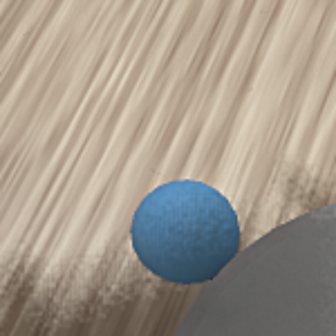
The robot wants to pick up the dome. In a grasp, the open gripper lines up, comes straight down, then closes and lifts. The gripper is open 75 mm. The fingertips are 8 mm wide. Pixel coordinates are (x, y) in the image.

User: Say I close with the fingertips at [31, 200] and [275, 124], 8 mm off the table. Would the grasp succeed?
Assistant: No
